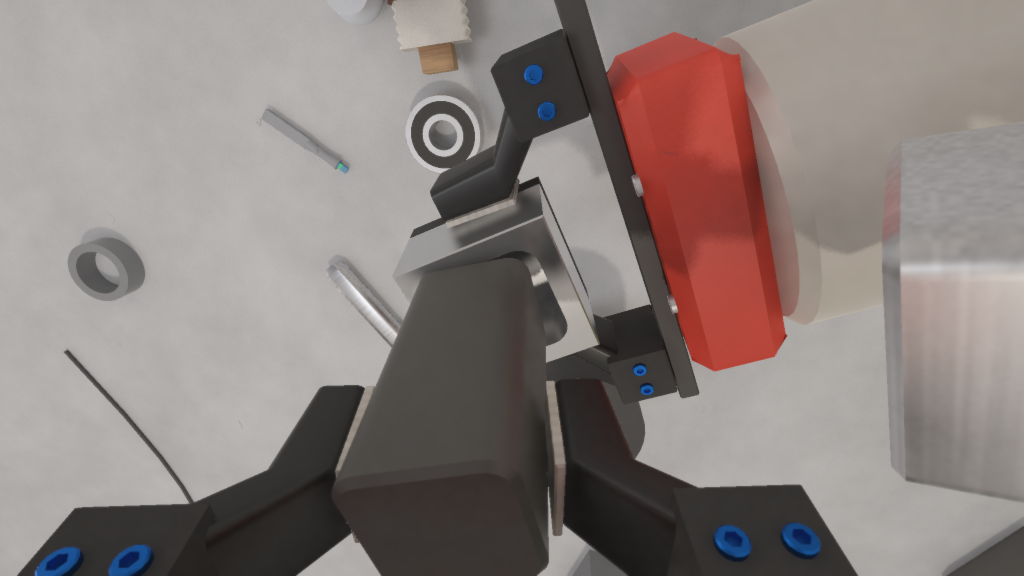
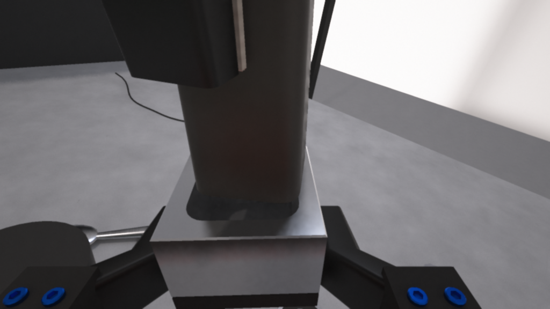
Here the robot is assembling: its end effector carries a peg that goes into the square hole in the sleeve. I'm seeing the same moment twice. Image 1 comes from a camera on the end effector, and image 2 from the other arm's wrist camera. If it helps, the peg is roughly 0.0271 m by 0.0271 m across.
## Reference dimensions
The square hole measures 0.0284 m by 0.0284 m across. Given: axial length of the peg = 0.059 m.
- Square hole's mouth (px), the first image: x=500, y=312
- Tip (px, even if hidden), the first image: x=484, y=310
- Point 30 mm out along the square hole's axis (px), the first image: x=495, y=395
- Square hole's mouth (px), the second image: x=245, y=182
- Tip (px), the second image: x=255, y=172
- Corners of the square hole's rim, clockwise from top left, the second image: x=205, y=155, x=292, y=153, x=301, y=218, x=180, y=221
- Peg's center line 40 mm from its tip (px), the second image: x=248, y=17
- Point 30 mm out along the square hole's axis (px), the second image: x=236, y=75
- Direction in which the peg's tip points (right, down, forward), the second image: [0.00, 0.86, 0.50]
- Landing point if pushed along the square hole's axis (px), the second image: x=255, y=175
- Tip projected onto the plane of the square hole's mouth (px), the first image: x=484, y=308
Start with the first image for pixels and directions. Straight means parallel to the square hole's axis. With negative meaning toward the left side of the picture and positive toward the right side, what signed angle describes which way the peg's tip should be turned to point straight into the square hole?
-2°
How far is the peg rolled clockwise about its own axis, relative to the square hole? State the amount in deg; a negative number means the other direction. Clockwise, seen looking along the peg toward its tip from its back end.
11
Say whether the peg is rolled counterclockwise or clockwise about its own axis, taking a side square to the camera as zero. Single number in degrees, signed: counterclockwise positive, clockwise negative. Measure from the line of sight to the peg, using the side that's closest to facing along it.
24
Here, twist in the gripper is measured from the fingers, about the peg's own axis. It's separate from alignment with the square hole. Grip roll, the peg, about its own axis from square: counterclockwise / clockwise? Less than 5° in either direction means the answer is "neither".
Counterclockwise
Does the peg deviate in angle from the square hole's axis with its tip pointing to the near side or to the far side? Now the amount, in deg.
Near side, 1°
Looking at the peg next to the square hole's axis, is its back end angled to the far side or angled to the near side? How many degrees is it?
Far side, 1°
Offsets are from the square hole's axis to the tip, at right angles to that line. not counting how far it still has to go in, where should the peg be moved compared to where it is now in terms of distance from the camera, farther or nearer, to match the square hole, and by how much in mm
farther, 1 mm
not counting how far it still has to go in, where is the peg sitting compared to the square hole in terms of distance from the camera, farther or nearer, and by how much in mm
nearer, 1 mm
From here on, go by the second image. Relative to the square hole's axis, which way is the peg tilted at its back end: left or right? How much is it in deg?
0°
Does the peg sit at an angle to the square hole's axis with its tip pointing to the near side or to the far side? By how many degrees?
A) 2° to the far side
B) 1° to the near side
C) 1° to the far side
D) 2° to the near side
D
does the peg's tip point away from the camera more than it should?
no
